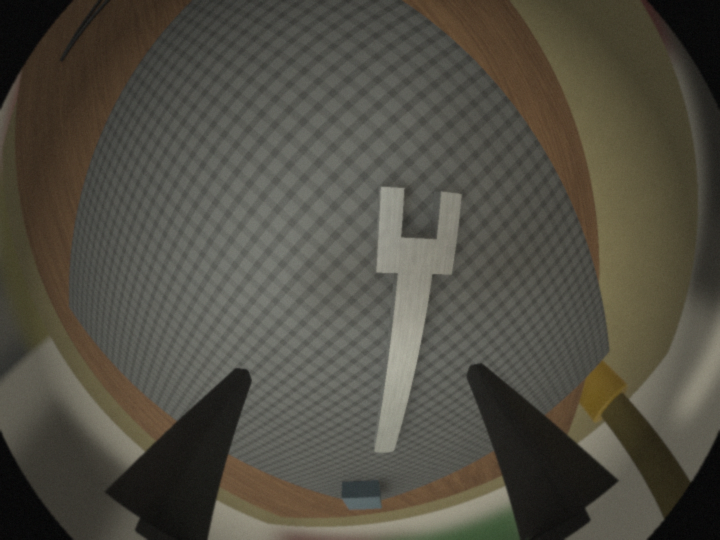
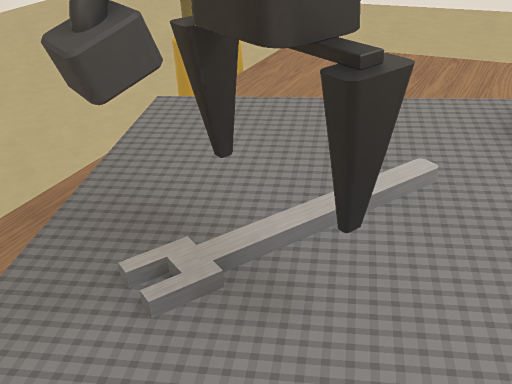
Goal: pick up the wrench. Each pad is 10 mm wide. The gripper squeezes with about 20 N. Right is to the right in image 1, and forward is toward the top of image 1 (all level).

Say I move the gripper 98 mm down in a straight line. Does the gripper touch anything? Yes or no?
Yes
